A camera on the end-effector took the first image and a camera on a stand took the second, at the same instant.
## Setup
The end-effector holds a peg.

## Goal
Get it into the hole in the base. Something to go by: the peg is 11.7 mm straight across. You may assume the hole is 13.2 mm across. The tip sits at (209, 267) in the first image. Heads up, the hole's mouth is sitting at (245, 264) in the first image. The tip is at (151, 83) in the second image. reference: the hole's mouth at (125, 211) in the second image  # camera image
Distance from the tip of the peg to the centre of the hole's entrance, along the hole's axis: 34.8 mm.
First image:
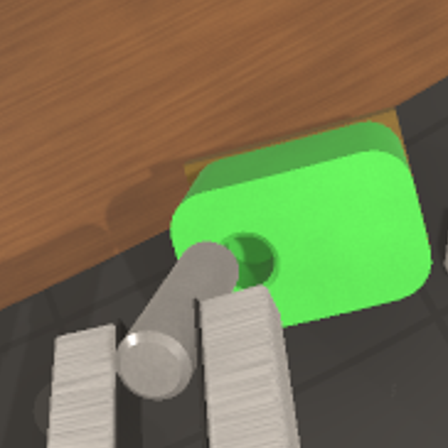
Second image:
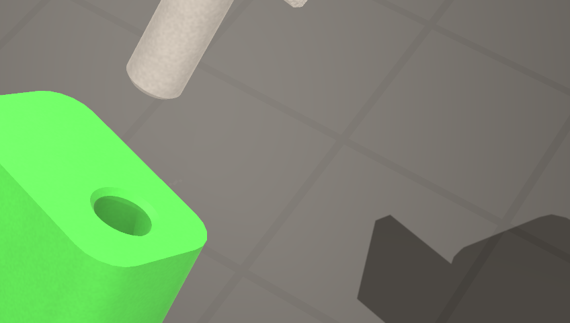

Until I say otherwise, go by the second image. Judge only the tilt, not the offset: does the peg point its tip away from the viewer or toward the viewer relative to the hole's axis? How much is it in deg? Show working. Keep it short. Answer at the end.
If it were straight, the peg would be seen about 63° from end-on
It's seen about 61° from end-on
Its tail end leans 63 - 61 = 2° toward the viewer, so its tip points away from the viewer
Final answer: Away, 2°
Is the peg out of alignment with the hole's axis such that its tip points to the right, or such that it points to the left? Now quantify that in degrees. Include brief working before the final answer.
Tip at (151, 83)
10 mm back along its center line: (173, 42)
If it were straight, that would be at (172, 41)
The difference has a component of 2.5 px to the right
At about 5.35 px/mm, that's 2.5 / 5.35 = 0.5 mm
Its tail end leans asin(0.5 / 10) = 3° that way, so its tip points to the left
Final answer: Left, 3°
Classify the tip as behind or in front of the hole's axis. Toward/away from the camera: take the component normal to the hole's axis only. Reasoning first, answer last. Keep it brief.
The second image: tip at (151, 83), hole at (125, 211)
The first image: tip at (209, 267), hole at (245, 264)
Let g be the gap along the axis, d the offset away from the second image's camera, and s the offset to the right in the second image
s ≈ -6.5 mm
In the second image it looks 24.1 mm out along the axis: 0.84 g + 0.54 d + 0.01 s = 24.1
In the first image it looks -6.2 mm across the axis (right is positive): 0.91 d - 0.41 s = -6.2
Solving: g = 35.0 mm, d = -9.7 mm
Final answer: In front
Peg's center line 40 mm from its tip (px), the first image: (159, 354)
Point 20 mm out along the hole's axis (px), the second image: (162, 136)
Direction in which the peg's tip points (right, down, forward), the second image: [-0.47, 0.74, 0.48]
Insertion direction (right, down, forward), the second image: [-0.43, 0.78, 0.46]
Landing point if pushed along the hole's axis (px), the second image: (85, 220)
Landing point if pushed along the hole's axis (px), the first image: (231, 217)
